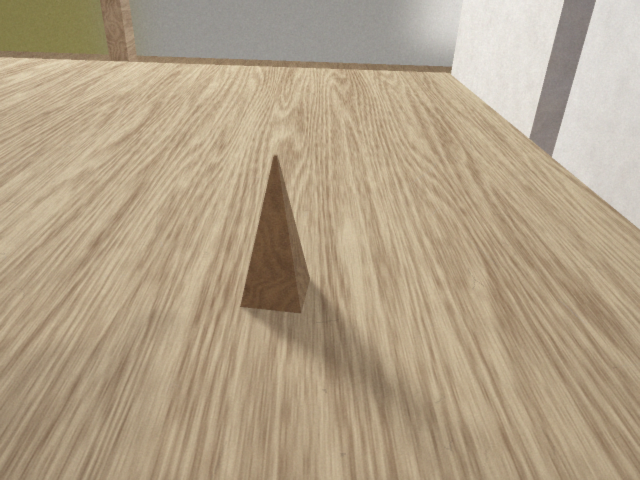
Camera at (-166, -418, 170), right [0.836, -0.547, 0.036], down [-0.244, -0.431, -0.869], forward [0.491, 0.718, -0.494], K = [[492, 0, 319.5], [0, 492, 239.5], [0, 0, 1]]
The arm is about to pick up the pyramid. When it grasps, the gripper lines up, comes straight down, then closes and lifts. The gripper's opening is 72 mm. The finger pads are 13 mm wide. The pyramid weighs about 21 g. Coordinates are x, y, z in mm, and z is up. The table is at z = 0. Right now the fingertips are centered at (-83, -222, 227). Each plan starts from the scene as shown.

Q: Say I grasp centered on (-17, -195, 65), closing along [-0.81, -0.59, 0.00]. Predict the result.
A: A finger hits the pyramid on the way in.

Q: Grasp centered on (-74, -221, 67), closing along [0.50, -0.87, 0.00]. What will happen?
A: The fingers miss it, and close on air.

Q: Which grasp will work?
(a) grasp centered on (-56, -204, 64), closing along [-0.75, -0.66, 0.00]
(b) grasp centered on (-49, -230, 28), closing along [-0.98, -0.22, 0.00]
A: (a)
